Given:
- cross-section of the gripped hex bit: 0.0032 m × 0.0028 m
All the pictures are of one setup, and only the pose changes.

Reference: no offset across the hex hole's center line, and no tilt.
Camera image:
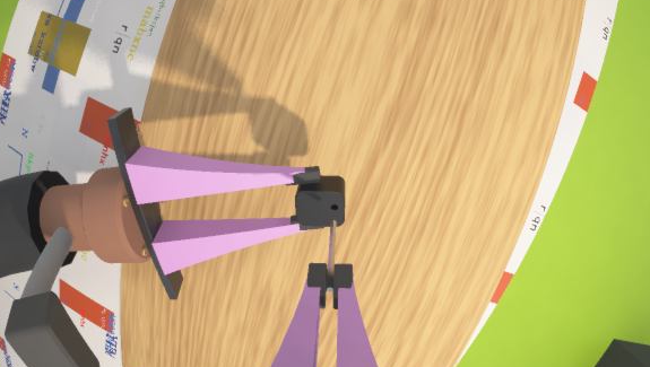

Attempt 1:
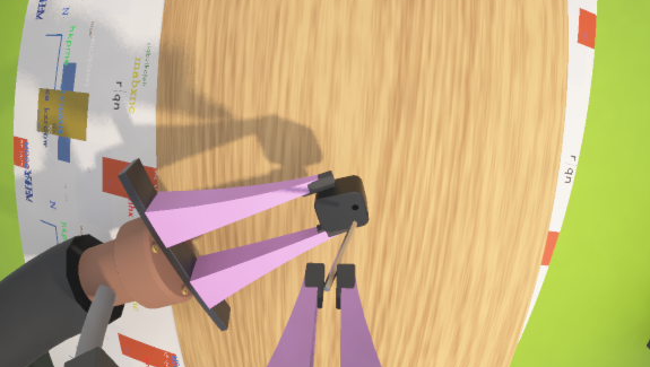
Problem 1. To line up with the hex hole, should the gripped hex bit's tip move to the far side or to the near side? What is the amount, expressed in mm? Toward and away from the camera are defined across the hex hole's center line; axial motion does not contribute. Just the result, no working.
1 mm to the near side
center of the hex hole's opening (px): (355, 207)
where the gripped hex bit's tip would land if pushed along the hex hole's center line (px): (353, 209)
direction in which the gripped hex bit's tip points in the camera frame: [0.23, -0.41, 0.88]

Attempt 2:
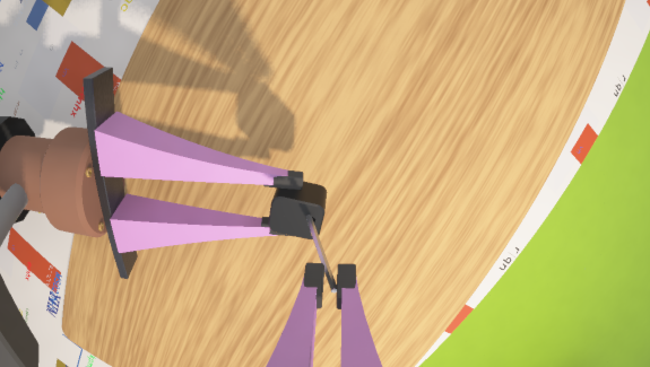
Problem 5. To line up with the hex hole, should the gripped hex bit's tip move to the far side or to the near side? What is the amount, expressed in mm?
2 mm to the far side
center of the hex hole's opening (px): (311, 220)
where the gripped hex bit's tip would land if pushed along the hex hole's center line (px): (308, 216)
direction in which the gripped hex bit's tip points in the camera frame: [-0.31, -0.50, 0.81]

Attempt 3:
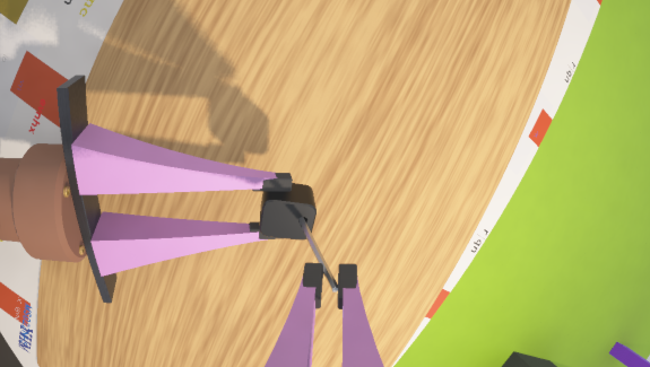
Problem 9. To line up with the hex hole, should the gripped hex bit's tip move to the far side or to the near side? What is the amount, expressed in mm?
2 mm to the far side
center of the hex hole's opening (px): (303, 220)
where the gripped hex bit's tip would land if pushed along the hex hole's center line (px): (300, 218)
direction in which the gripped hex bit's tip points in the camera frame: [-0.39, -0.46, 0.79]

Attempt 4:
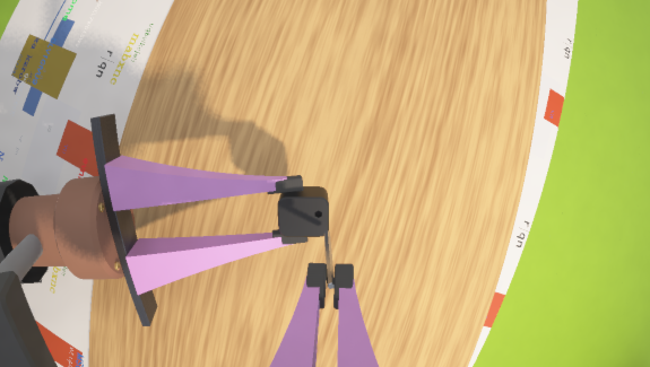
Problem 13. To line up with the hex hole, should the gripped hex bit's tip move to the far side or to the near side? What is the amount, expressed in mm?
8 mm to the near side
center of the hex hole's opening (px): (318, 214)
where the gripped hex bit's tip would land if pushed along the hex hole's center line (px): (326, 227)
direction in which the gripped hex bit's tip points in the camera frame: [-0.10, -0.25, 0.96]

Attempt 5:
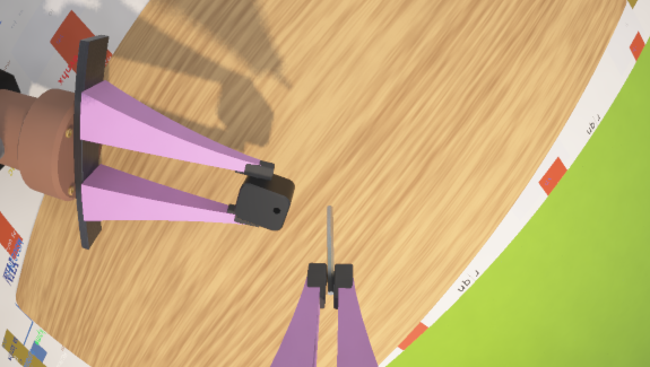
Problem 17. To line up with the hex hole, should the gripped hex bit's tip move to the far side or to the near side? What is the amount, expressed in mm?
11 mm to the far side
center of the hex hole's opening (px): (276, 211)
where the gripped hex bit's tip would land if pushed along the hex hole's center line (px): (330, 203)
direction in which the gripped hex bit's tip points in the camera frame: [-0.05, -0.63, 0.77]

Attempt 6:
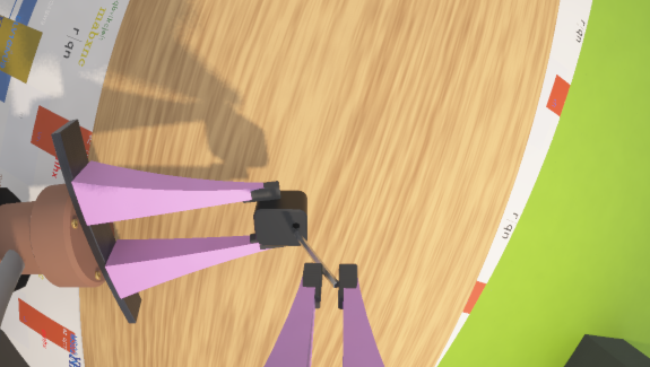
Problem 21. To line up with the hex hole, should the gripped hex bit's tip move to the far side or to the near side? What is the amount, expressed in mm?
4 mm to the near side
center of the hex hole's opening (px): (296, 226)
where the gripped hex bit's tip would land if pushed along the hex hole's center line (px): (296, 232)
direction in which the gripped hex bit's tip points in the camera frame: [-0.46, -0.26, 0.85]

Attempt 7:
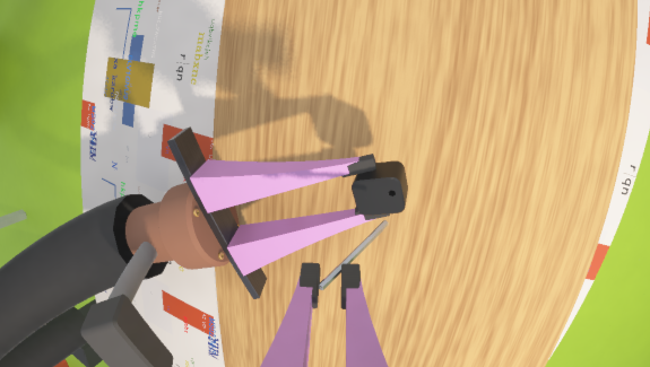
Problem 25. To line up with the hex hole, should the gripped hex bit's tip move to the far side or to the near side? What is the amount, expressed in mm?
3 mm to the near side
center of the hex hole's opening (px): (391, 193)
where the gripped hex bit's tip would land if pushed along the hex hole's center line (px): (391, 198)
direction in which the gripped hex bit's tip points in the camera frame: [0.60, -0.44, 0.66]
